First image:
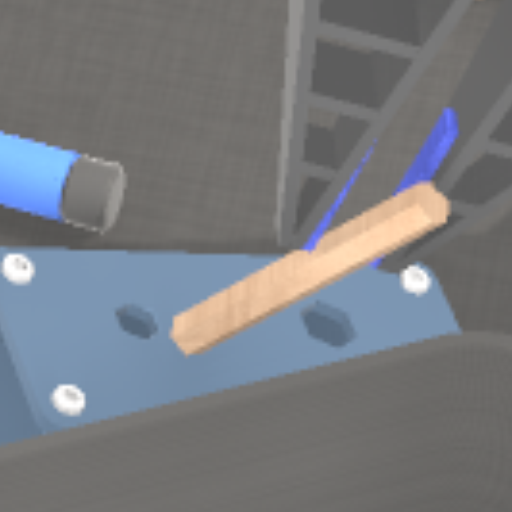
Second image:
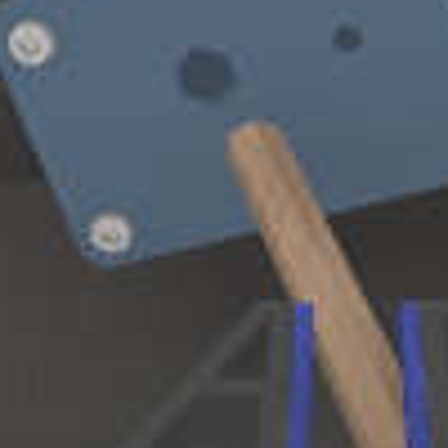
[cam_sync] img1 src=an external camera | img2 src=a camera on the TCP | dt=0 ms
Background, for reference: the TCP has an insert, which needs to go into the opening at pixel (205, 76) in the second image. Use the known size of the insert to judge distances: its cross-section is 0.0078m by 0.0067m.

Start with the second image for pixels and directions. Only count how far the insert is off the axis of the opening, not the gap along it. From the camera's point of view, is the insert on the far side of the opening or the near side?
The far side
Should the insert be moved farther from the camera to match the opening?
No
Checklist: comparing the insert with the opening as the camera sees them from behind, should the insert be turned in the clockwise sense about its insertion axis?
No
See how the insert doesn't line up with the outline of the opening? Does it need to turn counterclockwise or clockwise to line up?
counterclockwise
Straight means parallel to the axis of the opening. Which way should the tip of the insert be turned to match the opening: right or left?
Right
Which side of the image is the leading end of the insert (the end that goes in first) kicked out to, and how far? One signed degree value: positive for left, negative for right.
22°
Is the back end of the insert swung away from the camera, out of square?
Yes
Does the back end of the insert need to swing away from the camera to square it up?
No
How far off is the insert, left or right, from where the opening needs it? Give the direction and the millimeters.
8 mm right
